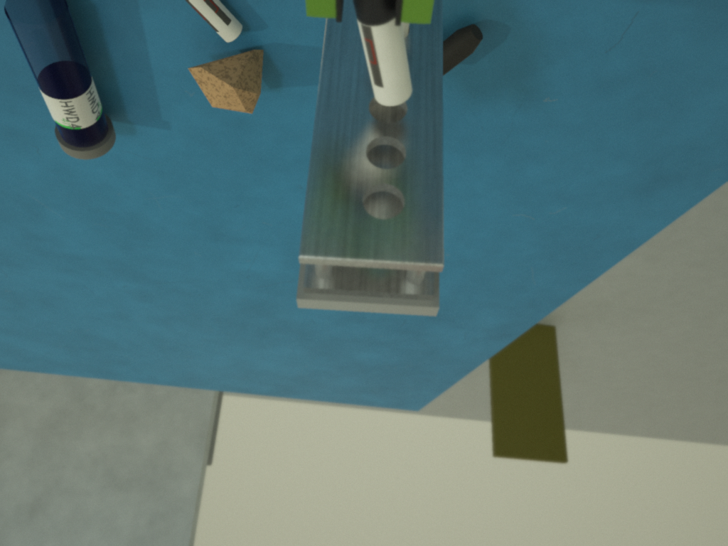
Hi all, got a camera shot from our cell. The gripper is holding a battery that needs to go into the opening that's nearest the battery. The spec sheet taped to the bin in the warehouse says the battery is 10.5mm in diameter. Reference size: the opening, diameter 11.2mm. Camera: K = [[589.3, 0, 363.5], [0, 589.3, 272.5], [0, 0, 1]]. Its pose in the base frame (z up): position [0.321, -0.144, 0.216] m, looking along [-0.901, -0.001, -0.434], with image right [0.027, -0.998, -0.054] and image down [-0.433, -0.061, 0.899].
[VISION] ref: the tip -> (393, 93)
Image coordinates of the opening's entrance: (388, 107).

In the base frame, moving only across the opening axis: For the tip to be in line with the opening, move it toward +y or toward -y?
+y
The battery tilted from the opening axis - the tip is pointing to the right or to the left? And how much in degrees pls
right, 13 degrees
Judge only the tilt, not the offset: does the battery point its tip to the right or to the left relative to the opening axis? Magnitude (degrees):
right, 13 degrees
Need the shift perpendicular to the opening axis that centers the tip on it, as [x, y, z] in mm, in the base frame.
[0.0, 1.1, -1.1]
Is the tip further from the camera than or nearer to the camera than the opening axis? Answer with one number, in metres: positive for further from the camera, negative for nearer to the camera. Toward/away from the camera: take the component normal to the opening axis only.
-0.0011
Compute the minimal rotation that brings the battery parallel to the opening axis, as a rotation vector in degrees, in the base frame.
[0, -4, -13]
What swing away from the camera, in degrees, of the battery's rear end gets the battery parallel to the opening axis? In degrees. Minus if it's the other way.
-4
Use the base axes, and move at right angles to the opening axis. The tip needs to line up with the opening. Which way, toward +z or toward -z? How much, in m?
-z, 0.0011 m
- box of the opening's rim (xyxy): [368, 93, 407, 123]
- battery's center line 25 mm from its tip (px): (378, 15)
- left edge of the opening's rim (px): (368, 106)
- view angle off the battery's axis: 48 degrees
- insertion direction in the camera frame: [-0.03, 0.43, 0.90]
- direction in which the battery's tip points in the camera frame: [0.19, 0.50, 0.84]
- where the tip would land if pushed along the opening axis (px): (391, 111)
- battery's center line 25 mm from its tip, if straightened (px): (400, 20)
